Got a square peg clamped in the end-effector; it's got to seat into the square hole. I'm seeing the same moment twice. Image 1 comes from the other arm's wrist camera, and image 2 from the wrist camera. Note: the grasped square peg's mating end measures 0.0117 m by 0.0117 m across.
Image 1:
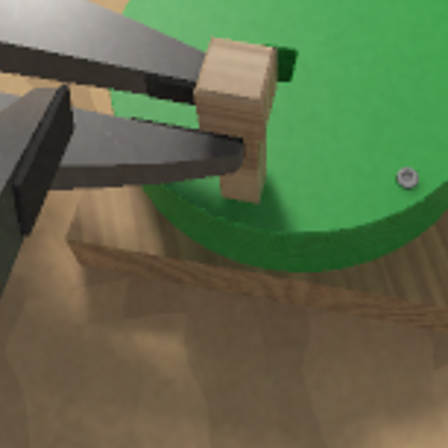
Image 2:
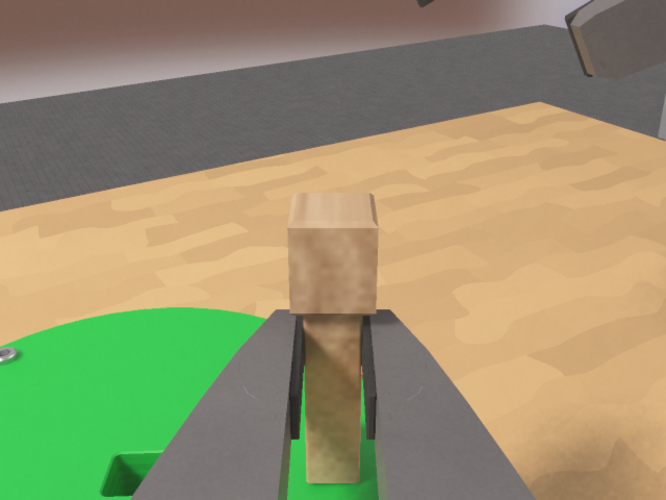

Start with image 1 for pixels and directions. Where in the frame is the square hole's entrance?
[274, 63]

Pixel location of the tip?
[244, 182]

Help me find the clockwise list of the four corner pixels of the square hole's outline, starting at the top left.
[259, 44], [297, 50], [290, 82], [250, 76]

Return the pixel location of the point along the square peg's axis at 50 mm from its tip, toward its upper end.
[238, 97]

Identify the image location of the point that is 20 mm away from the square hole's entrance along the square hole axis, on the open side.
[273, 26]

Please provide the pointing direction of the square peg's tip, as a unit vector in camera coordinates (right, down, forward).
[-0.01, 0.59, 0.81]

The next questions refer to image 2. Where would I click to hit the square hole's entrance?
[136, 472]

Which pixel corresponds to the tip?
[332, 466]

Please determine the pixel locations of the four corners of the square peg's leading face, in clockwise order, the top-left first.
[310, 450], [355, 450], [357, 483], [308, 483]

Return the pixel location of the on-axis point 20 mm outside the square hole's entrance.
[122, 402]

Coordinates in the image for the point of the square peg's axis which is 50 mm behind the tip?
[332, 269]

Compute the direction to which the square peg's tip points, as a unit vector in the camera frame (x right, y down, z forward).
[0.00, 0.90, 0.43]

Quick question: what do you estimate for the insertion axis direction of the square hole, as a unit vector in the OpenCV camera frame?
[0.03, 0.89, 0.45]

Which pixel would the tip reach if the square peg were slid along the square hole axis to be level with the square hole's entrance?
[333, 467]

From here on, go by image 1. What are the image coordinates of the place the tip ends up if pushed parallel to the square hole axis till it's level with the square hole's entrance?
[244, 183]

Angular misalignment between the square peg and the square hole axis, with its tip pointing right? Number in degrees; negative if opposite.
-1.0

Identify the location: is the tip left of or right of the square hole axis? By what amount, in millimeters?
left, 12 mm

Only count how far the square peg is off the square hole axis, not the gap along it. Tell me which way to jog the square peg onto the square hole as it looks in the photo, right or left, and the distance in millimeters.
Right, 12 millimeters

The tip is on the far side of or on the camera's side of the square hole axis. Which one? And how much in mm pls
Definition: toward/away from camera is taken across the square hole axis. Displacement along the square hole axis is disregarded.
camera's side, 43 mm

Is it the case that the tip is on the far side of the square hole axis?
no

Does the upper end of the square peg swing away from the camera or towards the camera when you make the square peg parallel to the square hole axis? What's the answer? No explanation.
away

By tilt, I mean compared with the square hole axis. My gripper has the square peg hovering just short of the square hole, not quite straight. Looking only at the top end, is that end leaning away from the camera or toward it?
Toward the camera.

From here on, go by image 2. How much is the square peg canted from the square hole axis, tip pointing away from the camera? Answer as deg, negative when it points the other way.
-1.1

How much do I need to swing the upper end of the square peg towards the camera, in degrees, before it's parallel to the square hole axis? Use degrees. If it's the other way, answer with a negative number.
1.1

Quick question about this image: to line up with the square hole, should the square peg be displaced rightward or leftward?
It should be displaced leftward.

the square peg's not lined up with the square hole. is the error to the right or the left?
to the right
